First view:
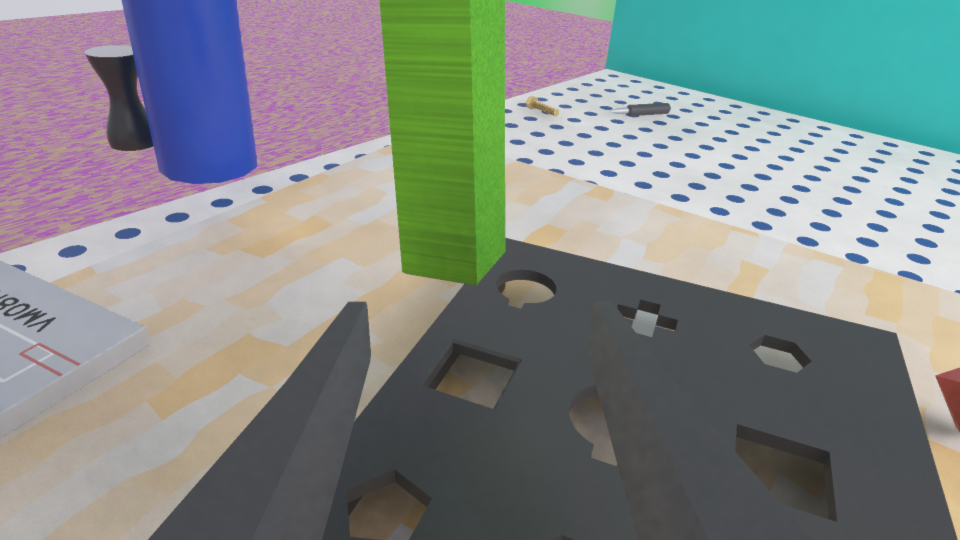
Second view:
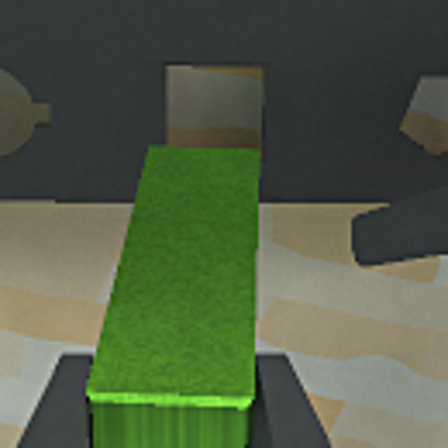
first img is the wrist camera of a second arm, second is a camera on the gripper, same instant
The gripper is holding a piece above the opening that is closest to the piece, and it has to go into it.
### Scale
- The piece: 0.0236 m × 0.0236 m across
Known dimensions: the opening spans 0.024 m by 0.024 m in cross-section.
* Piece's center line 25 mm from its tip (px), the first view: (452, 185)
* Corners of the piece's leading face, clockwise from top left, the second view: (153, 149), (255, 151), (252, 242), (155, 239)
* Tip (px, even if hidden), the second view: (204, 196)
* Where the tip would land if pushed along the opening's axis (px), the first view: (451, 358)
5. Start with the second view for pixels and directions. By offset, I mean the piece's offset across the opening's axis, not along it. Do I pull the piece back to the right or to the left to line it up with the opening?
right
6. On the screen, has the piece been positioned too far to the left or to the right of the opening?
It has been positioned too far to the left.
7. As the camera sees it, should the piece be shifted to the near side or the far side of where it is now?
the near side
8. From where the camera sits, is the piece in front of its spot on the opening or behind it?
behind
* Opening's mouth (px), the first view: (471, 371)
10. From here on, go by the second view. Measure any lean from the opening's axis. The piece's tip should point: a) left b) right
a
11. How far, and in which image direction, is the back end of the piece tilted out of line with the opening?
4° to the left
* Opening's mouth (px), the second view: (215, 115)
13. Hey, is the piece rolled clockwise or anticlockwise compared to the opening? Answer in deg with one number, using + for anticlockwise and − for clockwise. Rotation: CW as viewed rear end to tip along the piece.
0
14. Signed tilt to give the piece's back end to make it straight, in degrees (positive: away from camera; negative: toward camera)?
-6°
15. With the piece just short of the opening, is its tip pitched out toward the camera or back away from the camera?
Out toward the camera
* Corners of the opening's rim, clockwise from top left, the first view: (453, 340), (518, 360), (493, 406), (422, 383)
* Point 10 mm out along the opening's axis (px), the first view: (473, 347)
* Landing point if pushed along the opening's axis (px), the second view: (202, 150)
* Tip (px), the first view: (455, 264)
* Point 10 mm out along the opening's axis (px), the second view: (216, 126)
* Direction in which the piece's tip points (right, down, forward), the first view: [0.02, 0.90, 0.44]
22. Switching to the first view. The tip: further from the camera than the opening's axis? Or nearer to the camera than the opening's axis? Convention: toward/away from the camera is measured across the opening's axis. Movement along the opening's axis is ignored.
Further
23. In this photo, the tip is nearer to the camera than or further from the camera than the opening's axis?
Further
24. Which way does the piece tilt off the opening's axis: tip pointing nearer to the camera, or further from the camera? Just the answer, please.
Nearer
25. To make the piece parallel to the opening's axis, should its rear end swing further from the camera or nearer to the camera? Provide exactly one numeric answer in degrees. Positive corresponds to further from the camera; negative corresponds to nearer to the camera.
-6
